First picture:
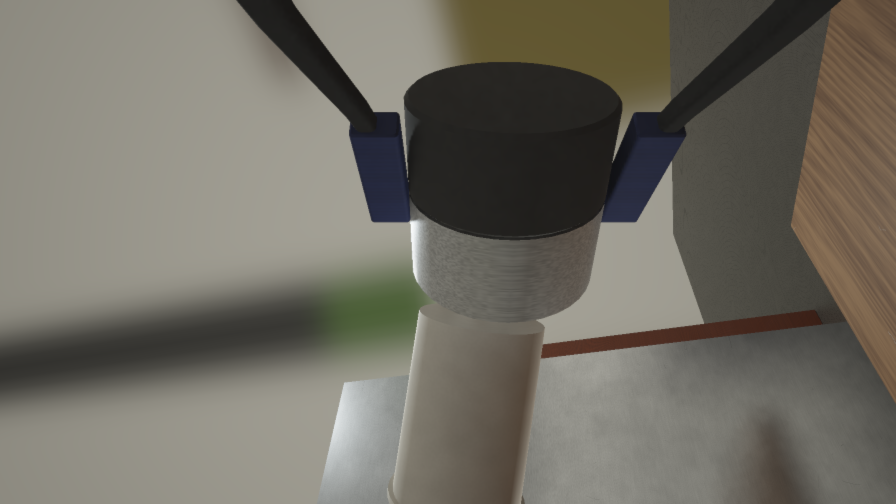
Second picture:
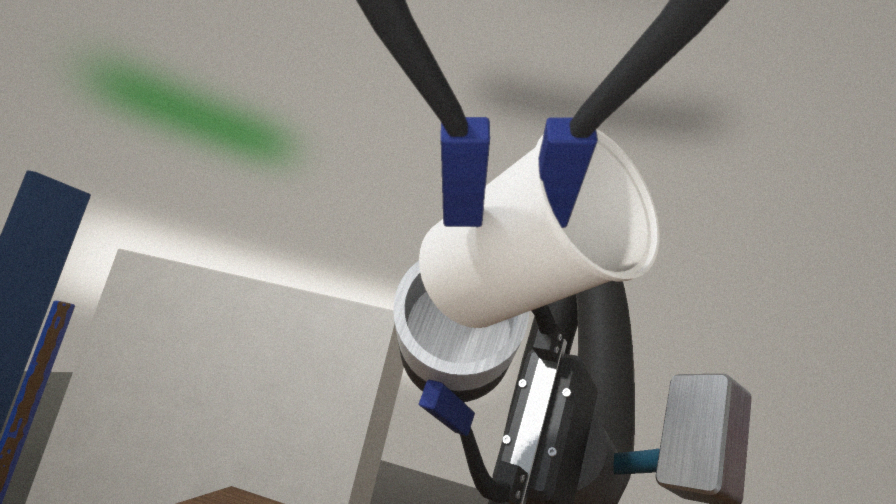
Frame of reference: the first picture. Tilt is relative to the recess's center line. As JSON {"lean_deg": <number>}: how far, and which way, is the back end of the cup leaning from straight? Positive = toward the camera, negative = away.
{"lean_deg": 31}

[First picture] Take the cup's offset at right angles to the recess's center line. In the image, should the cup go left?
No

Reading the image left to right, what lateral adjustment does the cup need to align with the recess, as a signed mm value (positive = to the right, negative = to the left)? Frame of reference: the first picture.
+5 mm

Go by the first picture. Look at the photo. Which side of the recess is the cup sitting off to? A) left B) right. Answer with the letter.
A

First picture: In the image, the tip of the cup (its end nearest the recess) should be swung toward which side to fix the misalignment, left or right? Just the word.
left
